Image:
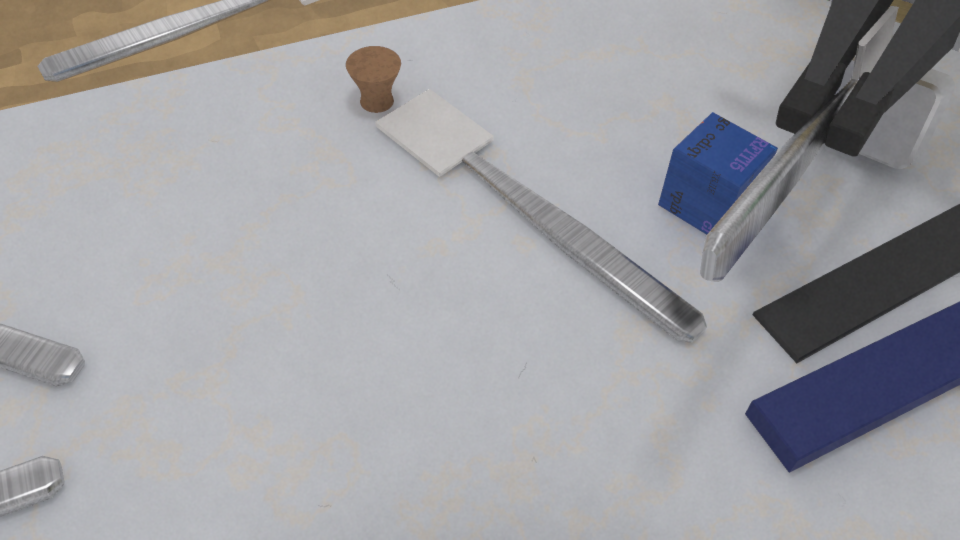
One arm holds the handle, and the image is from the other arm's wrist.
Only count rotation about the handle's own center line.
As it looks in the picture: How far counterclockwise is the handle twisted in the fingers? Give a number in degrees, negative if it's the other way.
+8
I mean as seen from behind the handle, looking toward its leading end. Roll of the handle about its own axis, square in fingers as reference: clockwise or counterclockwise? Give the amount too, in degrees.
Clockwise, 8°
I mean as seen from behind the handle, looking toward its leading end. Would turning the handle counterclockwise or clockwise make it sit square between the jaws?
Counterclockwise
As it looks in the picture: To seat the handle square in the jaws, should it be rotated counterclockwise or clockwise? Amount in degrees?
Clockwise, 8°
